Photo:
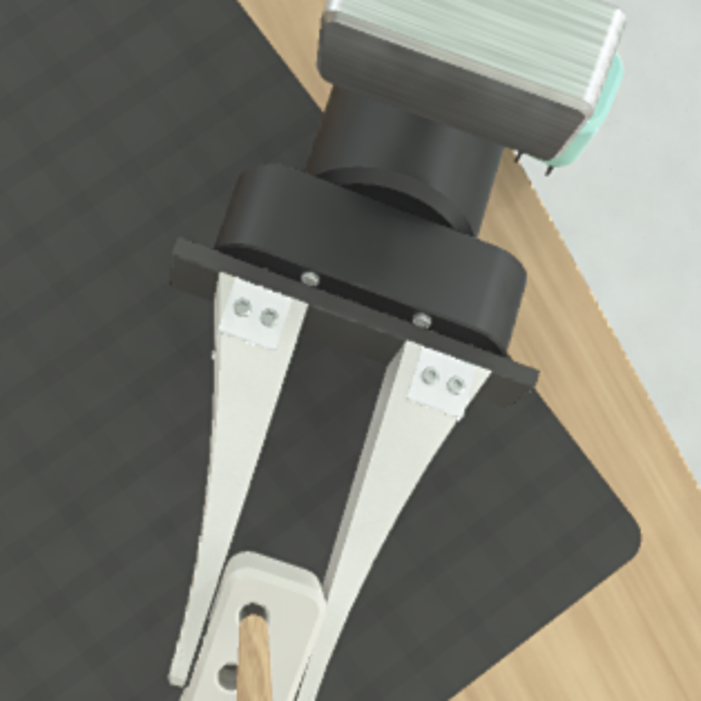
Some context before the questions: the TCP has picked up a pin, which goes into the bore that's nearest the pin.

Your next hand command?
It's lined up and straight, so slide it straight in.
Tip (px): (253, 629)
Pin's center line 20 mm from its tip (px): (253, 655)
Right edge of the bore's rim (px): (267, 617)
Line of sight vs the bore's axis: 16.6 degrees
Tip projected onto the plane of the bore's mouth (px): (253, 618)
